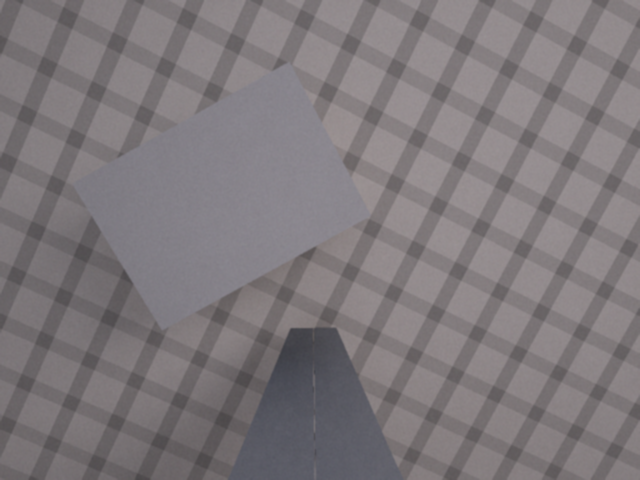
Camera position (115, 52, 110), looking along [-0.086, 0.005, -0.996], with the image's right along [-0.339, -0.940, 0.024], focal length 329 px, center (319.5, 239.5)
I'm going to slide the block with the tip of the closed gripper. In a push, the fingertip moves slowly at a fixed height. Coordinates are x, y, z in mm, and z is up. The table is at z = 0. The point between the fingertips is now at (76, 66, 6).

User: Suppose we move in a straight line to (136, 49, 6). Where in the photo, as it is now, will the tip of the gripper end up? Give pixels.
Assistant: (299, 143)

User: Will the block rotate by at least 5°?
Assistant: Yes

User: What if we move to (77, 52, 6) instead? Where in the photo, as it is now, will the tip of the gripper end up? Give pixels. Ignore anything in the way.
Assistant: (352, 321)

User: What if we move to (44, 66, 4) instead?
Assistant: (345, 421)

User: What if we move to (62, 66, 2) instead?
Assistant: (327, 373)
